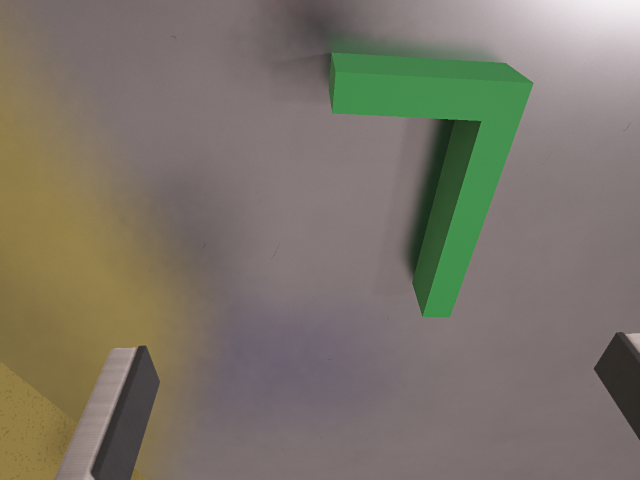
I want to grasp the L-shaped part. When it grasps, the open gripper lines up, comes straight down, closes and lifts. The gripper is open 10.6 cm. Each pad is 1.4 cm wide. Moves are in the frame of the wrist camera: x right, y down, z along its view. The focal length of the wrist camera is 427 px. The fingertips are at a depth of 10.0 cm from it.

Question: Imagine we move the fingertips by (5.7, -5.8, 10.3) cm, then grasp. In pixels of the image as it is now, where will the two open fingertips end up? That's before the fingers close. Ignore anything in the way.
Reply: (359, 177) and (580, 173)

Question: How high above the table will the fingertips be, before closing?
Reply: 1.5 cm

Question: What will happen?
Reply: It's held firmly, and lifts cleanly.
